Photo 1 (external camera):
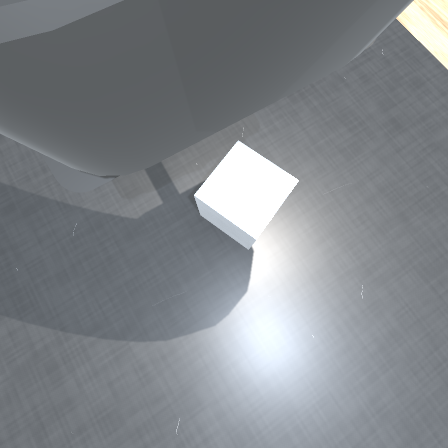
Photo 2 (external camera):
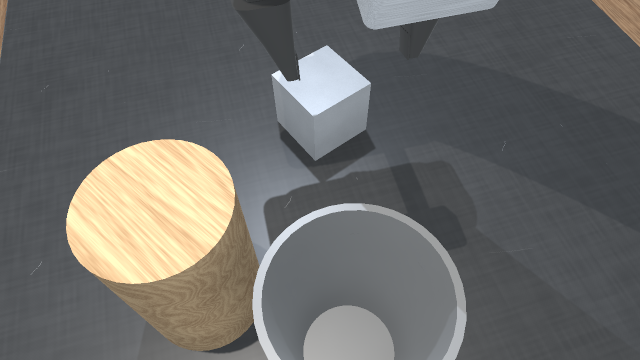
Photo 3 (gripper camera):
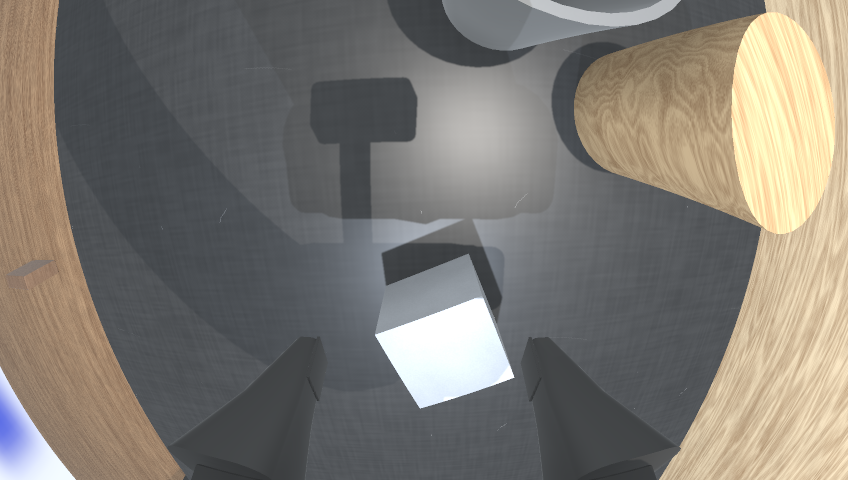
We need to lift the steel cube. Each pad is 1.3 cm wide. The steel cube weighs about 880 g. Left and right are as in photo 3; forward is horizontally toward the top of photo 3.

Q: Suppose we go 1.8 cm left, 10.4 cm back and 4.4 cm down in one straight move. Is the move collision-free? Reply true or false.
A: true
